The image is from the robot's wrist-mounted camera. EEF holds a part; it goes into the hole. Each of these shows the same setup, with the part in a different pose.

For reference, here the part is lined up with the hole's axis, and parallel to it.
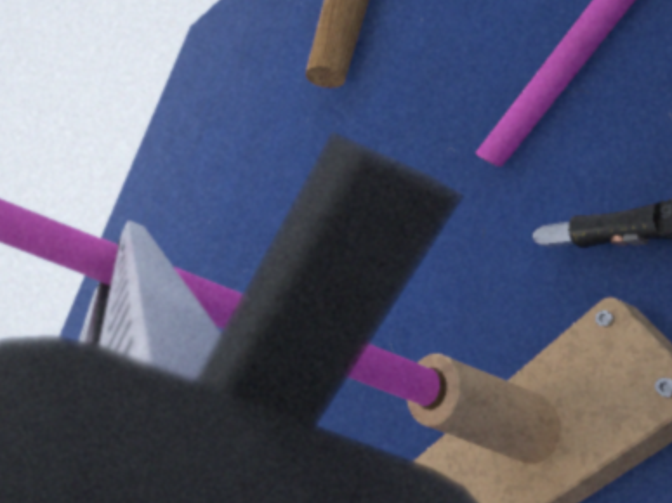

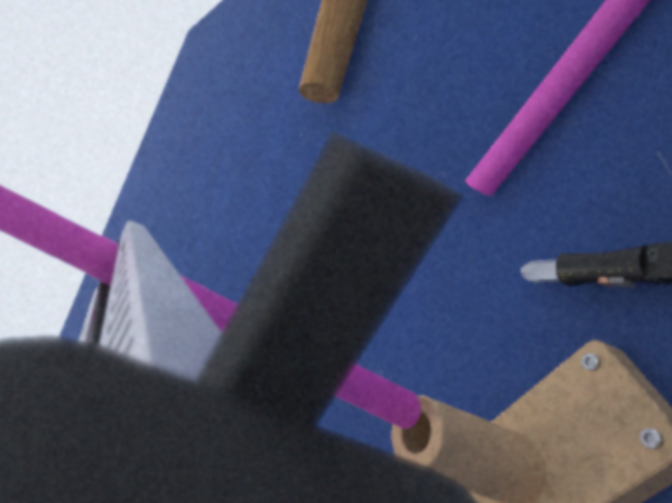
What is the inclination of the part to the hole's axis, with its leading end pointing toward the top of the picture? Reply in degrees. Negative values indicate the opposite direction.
-5
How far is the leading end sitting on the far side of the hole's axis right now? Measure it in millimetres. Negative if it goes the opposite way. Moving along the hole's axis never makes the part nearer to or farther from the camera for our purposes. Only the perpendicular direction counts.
3.2
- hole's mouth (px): [415, 431]
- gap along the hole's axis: 1.5 mm

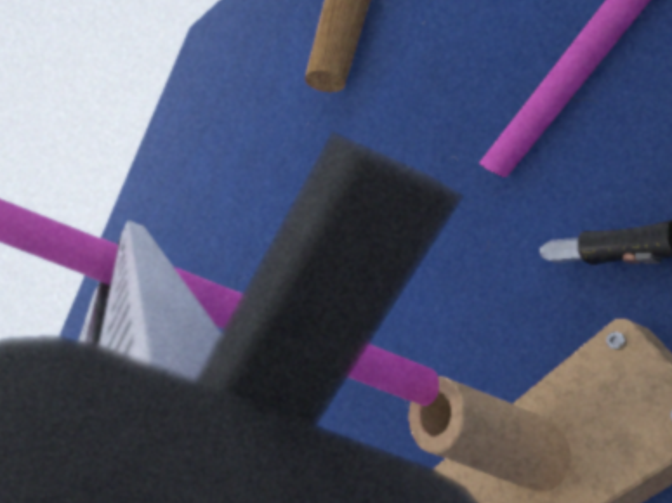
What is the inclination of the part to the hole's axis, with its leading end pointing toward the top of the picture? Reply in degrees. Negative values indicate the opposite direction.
0
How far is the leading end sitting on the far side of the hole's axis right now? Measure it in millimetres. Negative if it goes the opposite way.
5.3
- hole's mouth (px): [434, 413]
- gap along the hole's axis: 0.1 mm

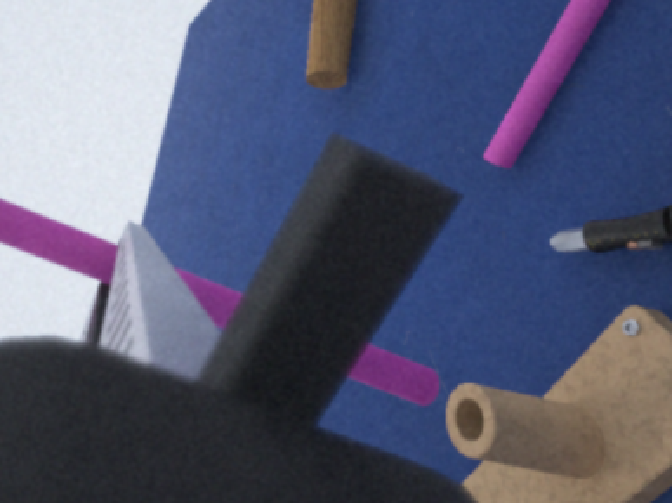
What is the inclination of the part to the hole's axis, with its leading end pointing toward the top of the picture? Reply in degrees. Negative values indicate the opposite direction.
-8
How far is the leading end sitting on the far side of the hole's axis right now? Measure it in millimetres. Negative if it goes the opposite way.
-3.3
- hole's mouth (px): [468, 419]
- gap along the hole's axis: 15.5 mm

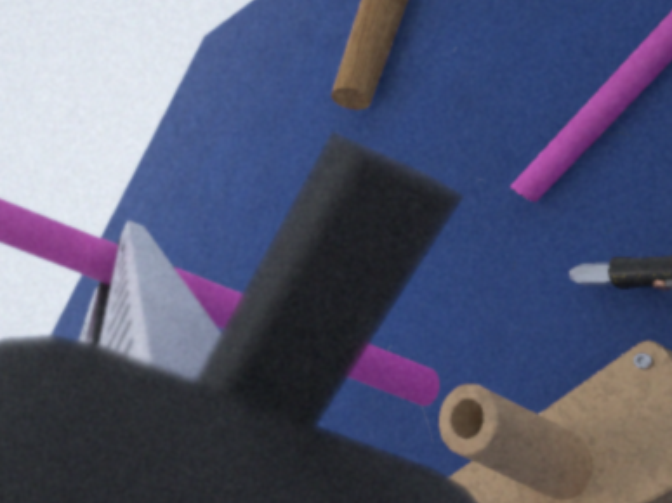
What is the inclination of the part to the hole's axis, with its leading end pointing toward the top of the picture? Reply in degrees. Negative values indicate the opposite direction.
4
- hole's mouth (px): [465, 417]
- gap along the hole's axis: 15.2 mm

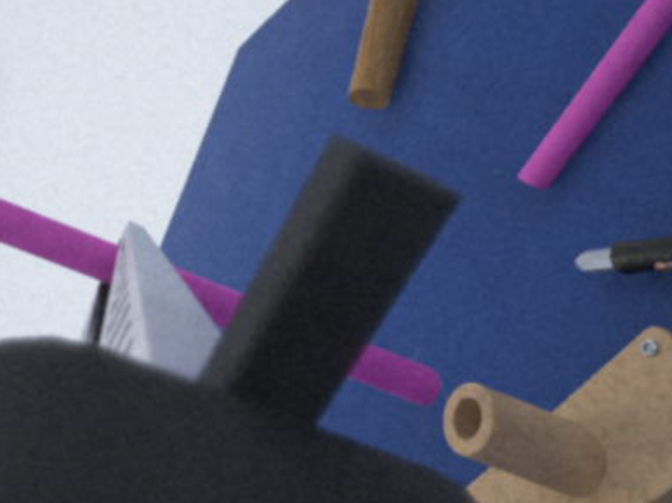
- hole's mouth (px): [466, 418]
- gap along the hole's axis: 13.7 mm

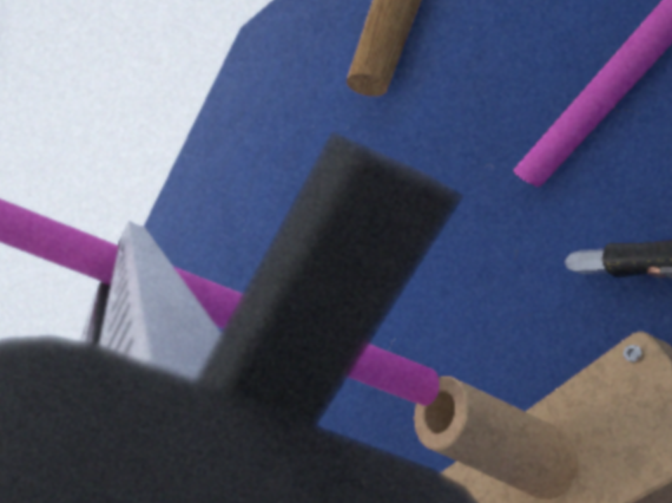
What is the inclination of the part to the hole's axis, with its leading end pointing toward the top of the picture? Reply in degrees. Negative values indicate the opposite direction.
3
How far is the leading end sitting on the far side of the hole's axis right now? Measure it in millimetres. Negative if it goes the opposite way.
4.3
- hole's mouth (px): [438, 411]
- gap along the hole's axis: 2.8 mm

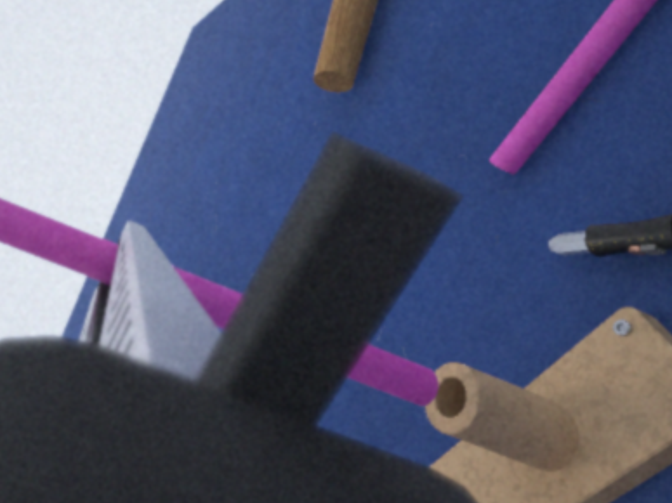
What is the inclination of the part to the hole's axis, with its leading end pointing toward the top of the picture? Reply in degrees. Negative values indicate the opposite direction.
0
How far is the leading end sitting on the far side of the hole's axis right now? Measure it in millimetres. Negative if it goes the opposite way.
-0.3
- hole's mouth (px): [449, 396]
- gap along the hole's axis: 8.5 mm
